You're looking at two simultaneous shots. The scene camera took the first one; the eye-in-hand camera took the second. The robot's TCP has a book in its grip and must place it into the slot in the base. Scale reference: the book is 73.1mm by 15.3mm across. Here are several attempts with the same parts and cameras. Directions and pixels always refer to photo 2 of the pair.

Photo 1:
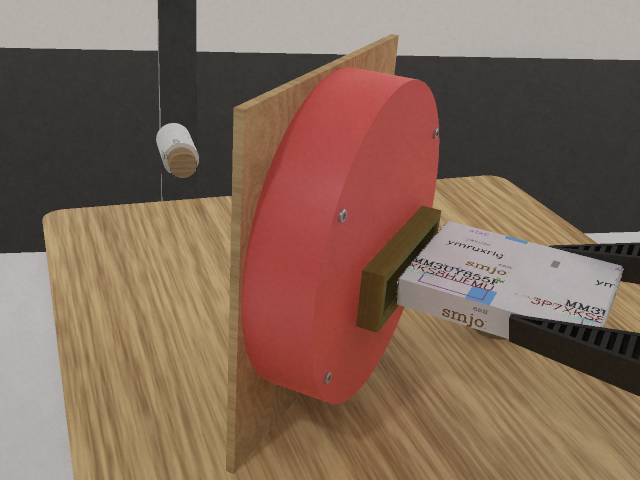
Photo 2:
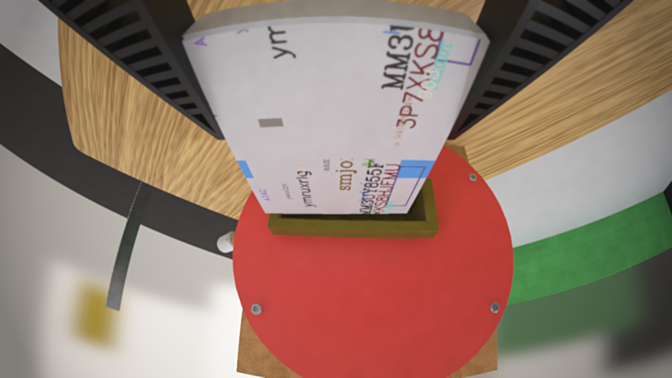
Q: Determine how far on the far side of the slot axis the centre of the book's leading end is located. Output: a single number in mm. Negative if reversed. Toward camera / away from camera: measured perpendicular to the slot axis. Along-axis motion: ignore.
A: -0.7
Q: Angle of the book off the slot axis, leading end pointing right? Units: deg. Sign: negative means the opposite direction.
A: -2.0
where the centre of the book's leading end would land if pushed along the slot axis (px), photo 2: (336, 203)

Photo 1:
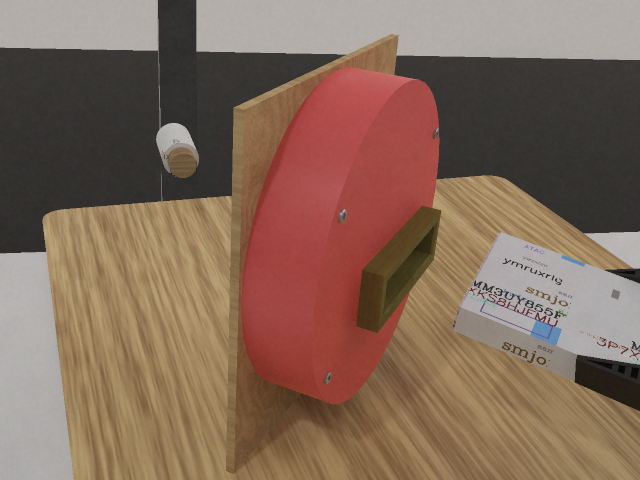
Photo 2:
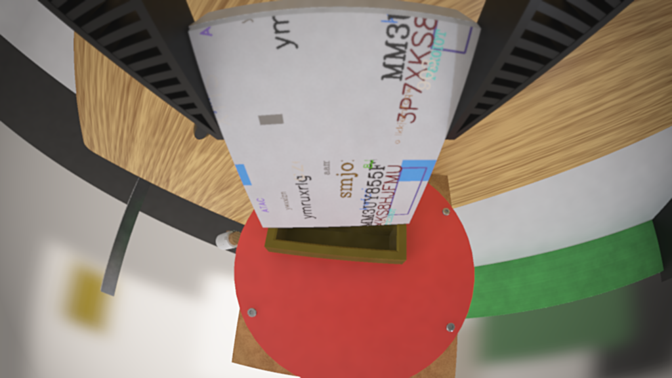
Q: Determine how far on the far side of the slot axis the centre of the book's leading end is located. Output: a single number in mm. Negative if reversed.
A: -4.0
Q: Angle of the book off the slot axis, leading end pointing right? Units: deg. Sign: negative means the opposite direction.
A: 0.0
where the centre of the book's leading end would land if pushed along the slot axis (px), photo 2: (335, 236)

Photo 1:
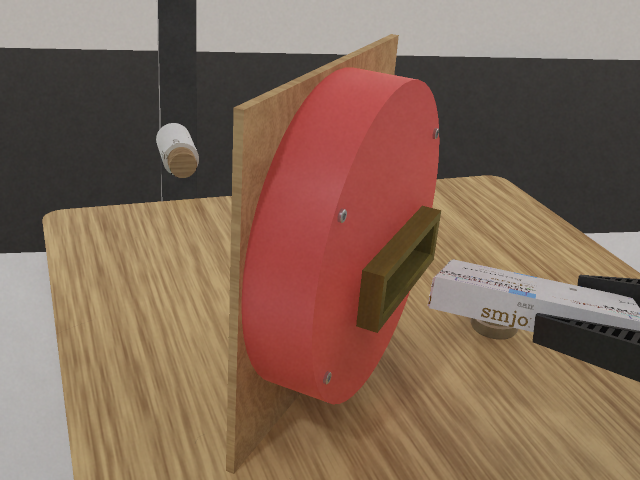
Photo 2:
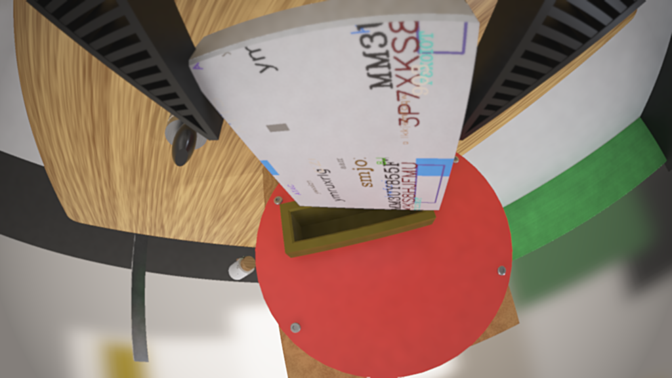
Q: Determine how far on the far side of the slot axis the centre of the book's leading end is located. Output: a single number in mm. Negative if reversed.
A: 0.6
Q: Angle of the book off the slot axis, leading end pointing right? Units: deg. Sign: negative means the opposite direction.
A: 6.9
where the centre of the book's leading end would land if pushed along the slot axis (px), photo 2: (368, 209)

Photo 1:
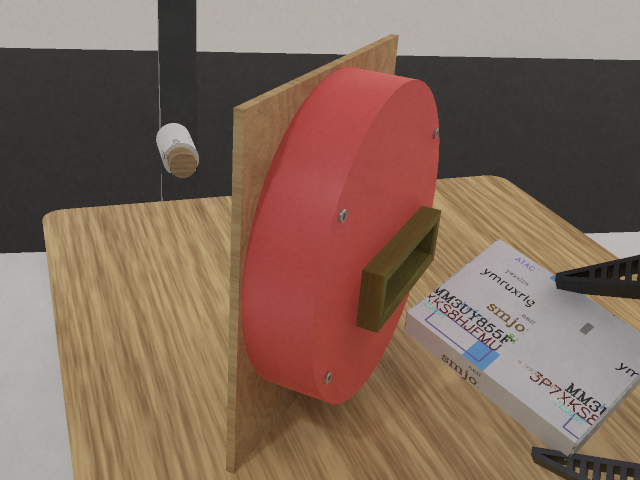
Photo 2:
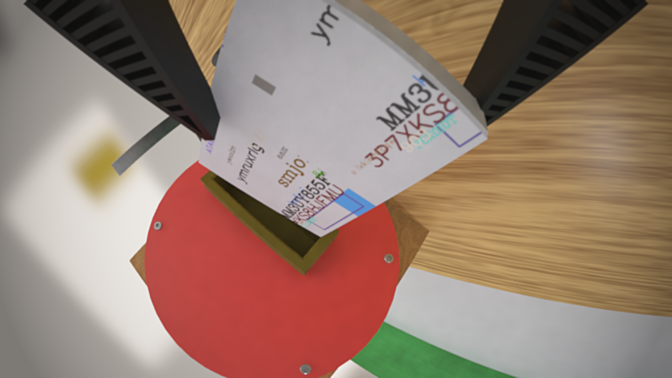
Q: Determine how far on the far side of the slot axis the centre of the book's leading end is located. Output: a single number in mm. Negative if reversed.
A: -4.5
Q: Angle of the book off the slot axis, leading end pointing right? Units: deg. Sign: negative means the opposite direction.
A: -20.2
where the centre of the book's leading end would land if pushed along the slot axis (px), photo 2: (269, 209)

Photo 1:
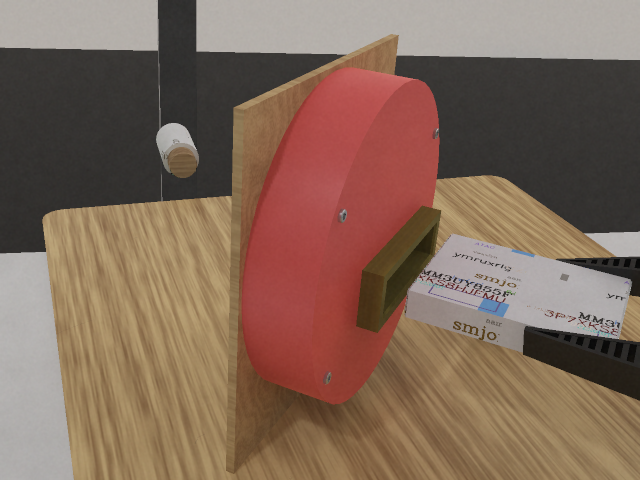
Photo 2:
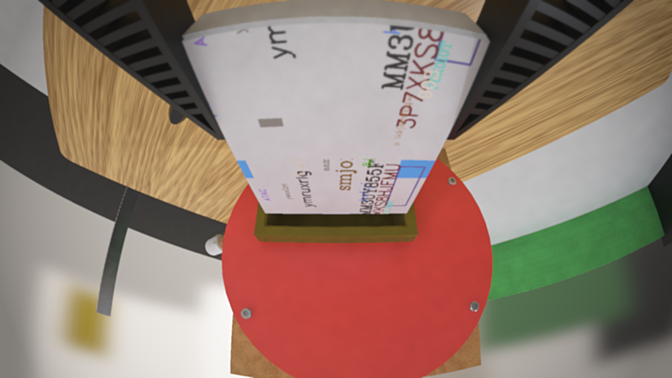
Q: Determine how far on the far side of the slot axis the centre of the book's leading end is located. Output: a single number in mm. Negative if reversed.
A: 0.0
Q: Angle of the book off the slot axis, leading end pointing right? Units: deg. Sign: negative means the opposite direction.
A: 0.0
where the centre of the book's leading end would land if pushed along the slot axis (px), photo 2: (336, 209)

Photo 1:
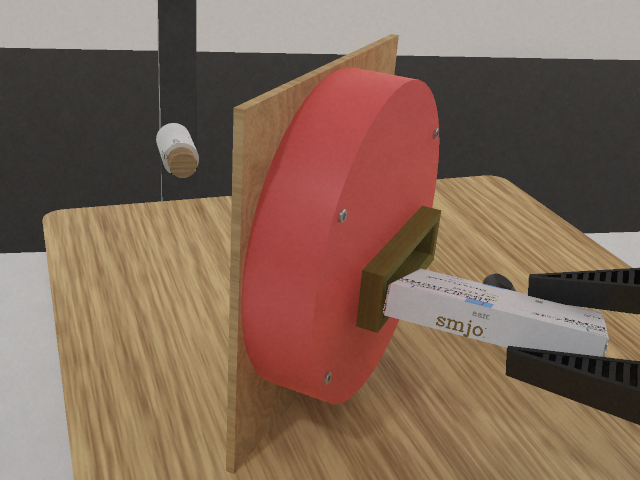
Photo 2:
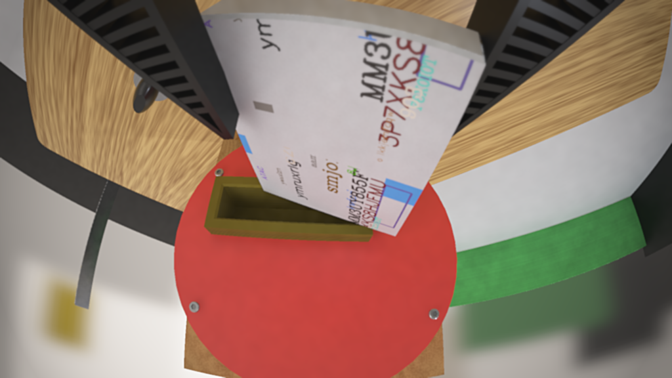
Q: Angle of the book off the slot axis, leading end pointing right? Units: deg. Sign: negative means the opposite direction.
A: 4.3
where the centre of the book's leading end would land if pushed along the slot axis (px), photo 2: (331, 203)
